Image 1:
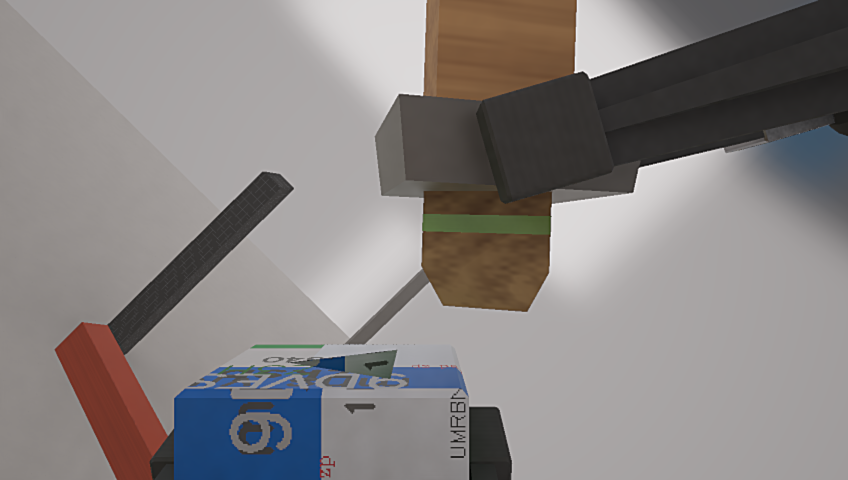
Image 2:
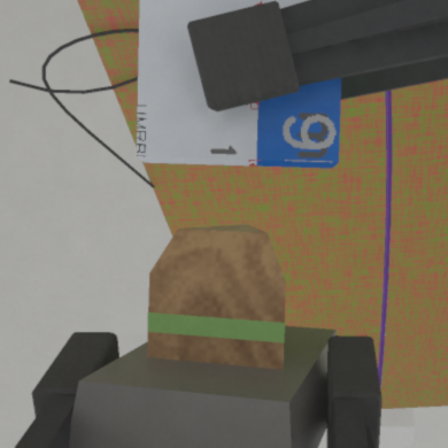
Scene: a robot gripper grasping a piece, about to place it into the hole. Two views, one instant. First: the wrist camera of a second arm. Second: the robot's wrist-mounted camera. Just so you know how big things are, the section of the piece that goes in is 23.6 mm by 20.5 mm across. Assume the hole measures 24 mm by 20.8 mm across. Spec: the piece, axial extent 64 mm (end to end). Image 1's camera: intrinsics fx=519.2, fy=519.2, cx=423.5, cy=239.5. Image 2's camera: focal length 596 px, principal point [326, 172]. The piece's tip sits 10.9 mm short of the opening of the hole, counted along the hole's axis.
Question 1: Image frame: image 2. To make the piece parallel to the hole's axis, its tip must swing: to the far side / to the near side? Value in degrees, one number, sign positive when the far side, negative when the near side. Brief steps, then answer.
Tip at [231, 228]
30 mm back along its center line: [226, 398]
If it were straight, that would be at [227, 396]
The difference has a component of 2.4 px to the near side
At about 2.34 px/mm, that's 2.4 / 2.34 = 1.0 mm
Its tail end leans asin(1.0 / 30) = 2° that way, so its tip points to the far side
So: -2

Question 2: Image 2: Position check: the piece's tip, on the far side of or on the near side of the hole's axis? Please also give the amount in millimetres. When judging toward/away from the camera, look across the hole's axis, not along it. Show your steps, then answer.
Image 2: tip at [231, 228], hole at [249, 163]
Image 1: tip at [488, 306], hole at [358, 362]
Let g be the gap along the axis, d the offset away from image 2's camera, and s the offset to the right in image 2
s ≈ -3.1 mm
In image 2 it looks 11.5 mm out along the axis: 1.0 g - 0.02 d = 11.5
In image 1 it looks 25.0 mm across the axis (right is positive): -0.97 d - 0.24 s = 25.0
Solving: g = 11.0 mm, d = -25.0 mm
So: 25.0 mm to the near side

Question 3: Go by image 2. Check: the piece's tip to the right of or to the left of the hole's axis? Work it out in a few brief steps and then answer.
Tip at [231, 228], hole at [249, 163]
Gap along the axis ≈ 10.9 mm
Pushed straight in, it lands at [232, 166]
Its miss has a component of 15.9 px left
Scale that way ≈ 5.14 px/mm
Offset = 15.9 / 5.14 = 3.1 mm
So: left

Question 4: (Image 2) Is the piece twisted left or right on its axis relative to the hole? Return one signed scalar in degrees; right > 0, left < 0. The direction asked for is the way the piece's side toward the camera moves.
-11
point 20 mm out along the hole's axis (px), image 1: [358, 259]
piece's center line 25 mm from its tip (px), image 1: [493, 177]
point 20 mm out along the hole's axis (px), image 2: [246, 254]
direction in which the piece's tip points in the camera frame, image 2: [0.03, -1.00, 0.00]
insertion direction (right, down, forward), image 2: [0.03, -1.00, -0.03]
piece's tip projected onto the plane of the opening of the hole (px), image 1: [488, 362]
